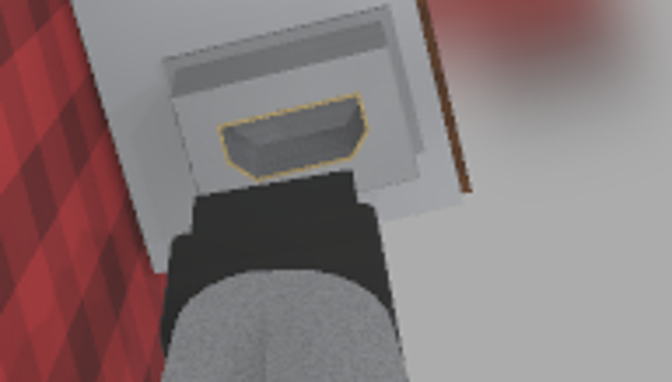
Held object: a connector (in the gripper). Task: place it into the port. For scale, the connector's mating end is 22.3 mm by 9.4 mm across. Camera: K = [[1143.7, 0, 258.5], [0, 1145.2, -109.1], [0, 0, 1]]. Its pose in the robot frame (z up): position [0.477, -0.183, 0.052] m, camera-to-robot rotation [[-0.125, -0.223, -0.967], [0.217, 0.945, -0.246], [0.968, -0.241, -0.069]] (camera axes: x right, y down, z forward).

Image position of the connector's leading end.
[279, 210]
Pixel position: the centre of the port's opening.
[296, 139]
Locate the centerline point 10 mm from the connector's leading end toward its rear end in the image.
[280, 253]
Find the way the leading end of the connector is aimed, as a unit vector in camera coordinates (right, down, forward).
[0.00, -0.29, 0.96]
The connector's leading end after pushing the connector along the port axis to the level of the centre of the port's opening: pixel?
[278, 128]
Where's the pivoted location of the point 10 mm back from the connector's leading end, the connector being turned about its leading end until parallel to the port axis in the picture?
[279, 248]
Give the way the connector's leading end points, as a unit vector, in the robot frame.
[-0.86, -0.51, 0.00]
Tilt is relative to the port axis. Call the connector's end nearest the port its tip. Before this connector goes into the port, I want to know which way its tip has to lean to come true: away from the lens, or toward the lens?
Away from the lens
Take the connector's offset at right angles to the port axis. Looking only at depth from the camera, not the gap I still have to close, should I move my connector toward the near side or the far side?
Toward the far side.
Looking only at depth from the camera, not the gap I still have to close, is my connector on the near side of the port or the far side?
It's on the near side.
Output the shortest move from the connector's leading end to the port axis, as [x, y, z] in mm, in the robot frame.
[-1.2, 2.3, 2.2]
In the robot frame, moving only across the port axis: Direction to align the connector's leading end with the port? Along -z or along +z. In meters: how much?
+z, 0.0022 m
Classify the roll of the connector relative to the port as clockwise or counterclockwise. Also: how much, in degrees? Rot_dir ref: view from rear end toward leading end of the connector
Clockwise, 3°
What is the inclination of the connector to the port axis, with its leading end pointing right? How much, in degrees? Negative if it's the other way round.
-1
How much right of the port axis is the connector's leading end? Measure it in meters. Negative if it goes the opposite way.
-0.0028
